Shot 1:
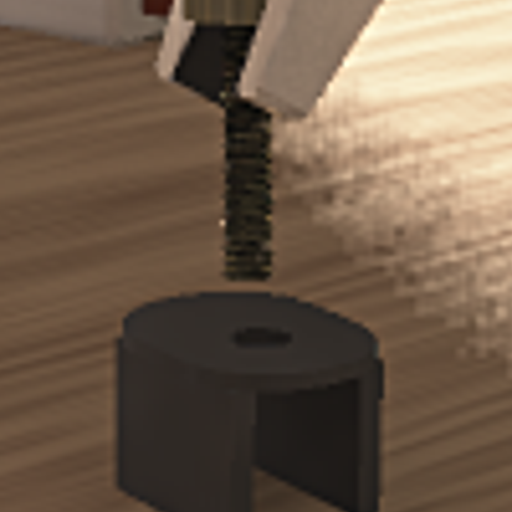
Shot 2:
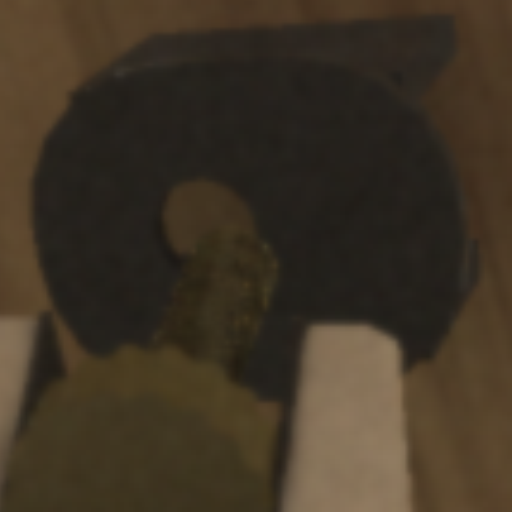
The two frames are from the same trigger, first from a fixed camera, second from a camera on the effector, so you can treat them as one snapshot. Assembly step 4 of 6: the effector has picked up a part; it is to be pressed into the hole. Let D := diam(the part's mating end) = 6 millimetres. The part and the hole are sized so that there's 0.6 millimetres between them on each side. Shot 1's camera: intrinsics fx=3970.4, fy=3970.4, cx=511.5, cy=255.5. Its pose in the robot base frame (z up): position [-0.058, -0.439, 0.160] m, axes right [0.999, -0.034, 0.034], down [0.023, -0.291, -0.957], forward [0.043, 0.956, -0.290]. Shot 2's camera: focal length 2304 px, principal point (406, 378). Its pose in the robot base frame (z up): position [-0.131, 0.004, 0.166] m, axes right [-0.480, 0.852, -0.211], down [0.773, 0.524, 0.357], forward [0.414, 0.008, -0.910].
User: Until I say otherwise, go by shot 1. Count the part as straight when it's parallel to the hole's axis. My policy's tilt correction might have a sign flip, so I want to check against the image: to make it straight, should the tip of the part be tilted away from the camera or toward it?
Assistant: The tip should be tilted away from the camera.
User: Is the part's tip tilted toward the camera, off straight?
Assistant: Yes.
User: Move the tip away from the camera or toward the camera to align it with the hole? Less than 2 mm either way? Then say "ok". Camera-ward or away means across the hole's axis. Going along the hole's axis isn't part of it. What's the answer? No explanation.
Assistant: Toward
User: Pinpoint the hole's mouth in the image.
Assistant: (259, 338)
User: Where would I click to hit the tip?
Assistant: (247, 278)
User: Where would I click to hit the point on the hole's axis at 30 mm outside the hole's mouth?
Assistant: (263, 80)
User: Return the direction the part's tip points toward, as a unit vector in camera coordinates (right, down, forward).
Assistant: [-0.01, 0.99, 0.15]
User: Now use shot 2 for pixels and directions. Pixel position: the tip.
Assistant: (233, 267)
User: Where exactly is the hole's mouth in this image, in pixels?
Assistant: (204, 231)
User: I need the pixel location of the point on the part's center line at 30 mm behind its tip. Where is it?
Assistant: (152, 469)
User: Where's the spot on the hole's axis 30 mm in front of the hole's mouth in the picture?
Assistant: (52, 388)
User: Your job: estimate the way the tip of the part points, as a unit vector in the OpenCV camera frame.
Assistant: [0.08, -0.41, 0.91]
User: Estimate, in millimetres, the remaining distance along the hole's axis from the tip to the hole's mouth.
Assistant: 6 mm
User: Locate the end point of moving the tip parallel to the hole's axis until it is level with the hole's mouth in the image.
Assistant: (257, 240)
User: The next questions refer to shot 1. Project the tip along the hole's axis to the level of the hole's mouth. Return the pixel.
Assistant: (247, 328)
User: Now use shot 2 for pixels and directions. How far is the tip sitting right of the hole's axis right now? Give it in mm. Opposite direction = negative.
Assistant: 4
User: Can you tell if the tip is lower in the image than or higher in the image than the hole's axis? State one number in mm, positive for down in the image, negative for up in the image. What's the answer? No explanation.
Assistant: 0
